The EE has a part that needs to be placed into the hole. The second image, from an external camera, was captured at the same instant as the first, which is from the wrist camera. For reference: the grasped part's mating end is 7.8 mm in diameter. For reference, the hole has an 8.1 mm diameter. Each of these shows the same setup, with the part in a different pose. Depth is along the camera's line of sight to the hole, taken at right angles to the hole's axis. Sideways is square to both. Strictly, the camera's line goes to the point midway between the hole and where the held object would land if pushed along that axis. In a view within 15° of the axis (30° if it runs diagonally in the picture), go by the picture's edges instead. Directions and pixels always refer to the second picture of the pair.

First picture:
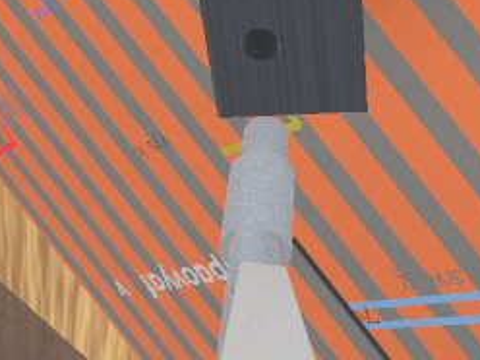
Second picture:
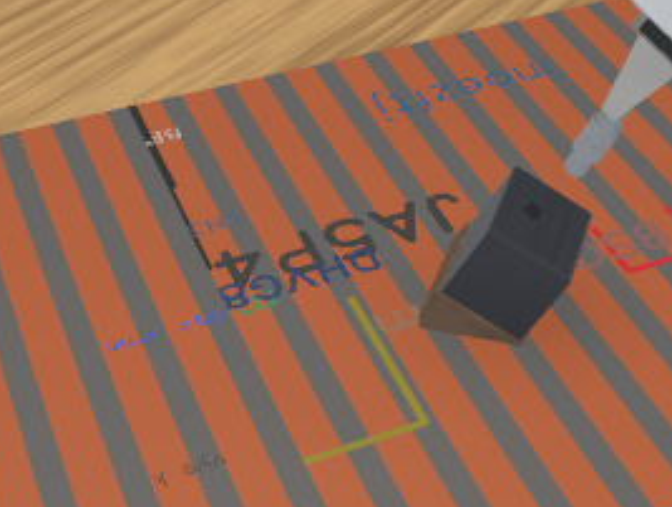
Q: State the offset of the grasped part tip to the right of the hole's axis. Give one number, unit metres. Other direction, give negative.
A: 0.0019
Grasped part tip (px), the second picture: [573, 170]

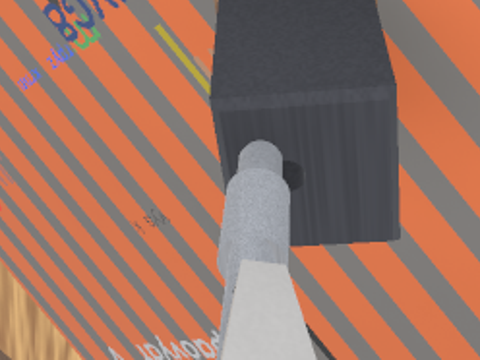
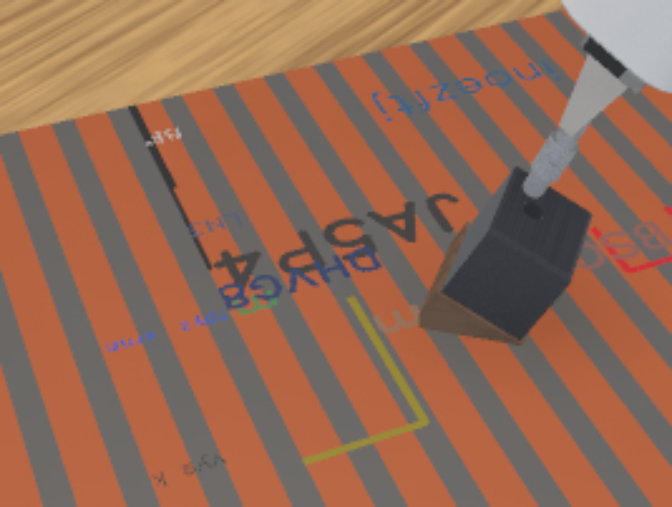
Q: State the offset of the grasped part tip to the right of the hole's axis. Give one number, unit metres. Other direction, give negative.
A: -0.0047
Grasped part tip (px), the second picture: [531, 191]

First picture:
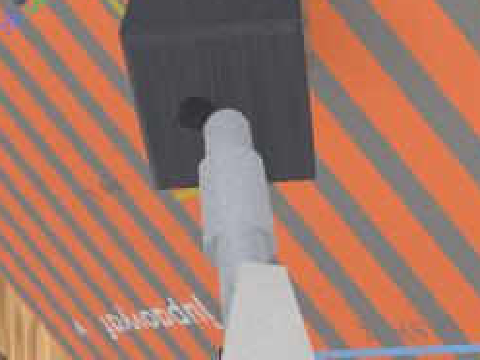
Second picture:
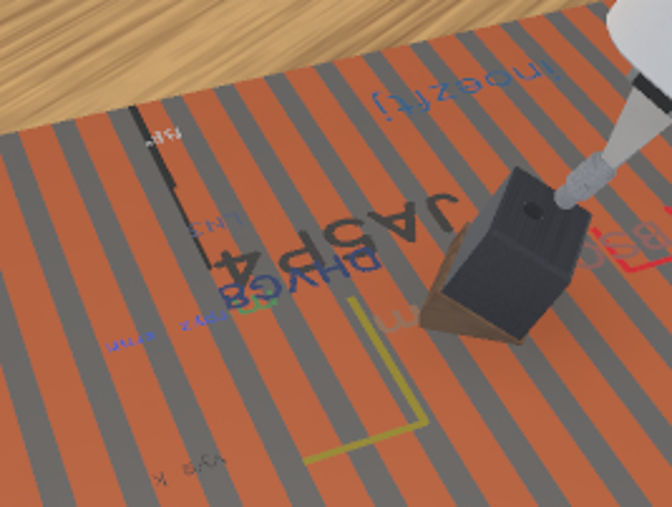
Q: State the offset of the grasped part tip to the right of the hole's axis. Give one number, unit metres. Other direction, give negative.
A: 0.0054
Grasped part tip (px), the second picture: [562, 200]

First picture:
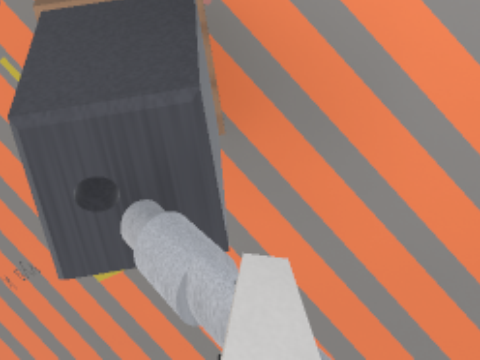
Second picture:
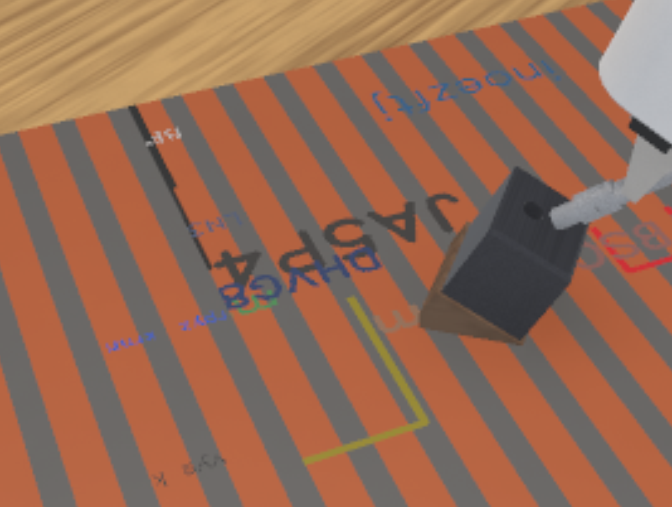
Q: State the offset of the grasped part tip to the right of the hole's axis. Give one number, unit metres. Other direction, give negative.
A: 0.0075
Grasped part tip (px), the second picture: [554, 220]
